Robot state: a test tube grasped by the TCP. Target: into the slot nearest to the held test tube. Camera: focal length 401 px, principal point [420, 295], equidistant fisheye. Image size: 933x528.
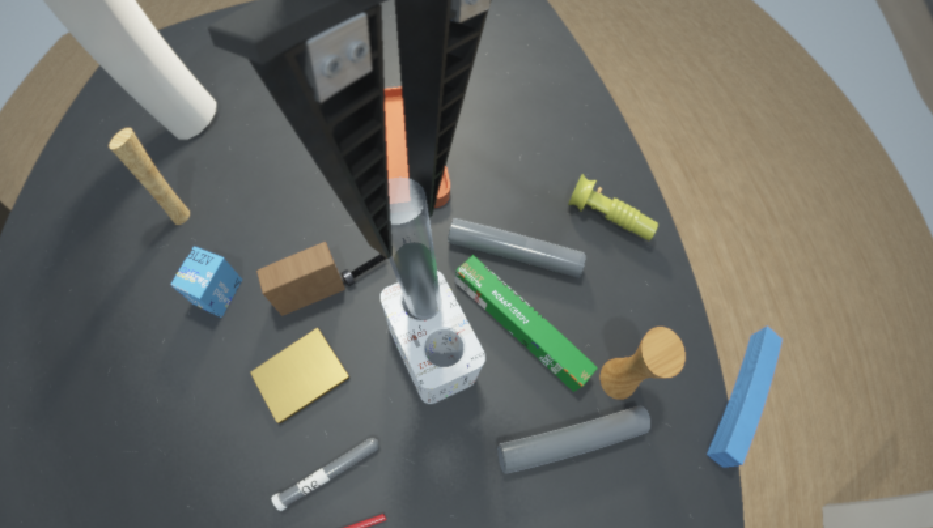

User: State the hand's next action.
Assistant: Tilt the test tube's back end 4 degrees to the right and 3 degrees further from the camera, pivoting on its tip. Shift the test tube 2.6 mm to the left and 2.7 mm further from the camera. Then push it straight in.
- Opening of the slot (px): [421, 301]
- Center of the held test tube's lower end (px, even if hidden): [424, 303]
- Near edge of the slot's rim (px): [421, 319]
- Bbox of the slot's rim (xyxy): [401, 284, 440, 319]
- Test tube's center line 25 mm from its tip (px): [421, 290]
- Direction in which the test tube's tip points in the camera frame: [0.10, 0.36, 0.93]
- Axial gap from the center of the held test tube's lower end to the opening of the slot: 2.4 mm
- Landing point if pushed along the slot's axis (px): [424, 304]
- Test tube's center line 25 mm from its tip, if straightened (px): [424, 287]
